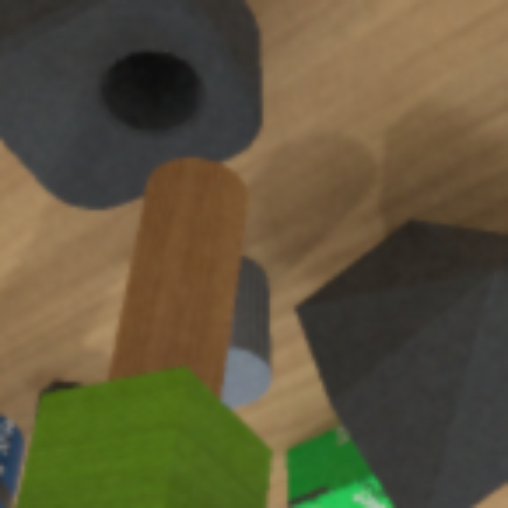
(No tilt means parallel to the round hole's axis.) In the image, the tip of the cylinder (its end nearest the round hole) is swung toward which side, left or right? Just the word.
right

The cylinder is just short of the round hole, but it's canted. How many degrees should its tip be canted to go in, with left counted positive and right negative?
+6.2°

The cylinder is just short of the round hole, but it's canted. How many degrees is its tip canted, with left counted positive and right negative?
-6.2°

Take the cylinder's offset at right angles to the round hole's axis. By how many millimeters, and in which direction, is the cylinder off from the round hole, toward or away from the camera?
2 mm away from the camera

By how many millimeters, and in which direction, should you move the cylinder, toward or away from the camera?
2 mm toward the camera

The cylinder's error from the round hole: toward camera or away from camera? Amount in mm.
Away from camera, 2 mm.

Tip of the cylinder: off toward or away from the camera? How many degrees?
Toward, 7.0°

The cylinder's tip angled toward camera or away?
toward

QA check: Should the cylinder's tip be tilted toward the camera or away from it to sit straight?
The tip should be tilted 7.0° away from the camera.

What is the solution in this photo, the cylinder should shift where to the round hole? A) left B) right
A

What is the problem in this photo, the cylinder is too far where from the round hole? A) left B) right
B
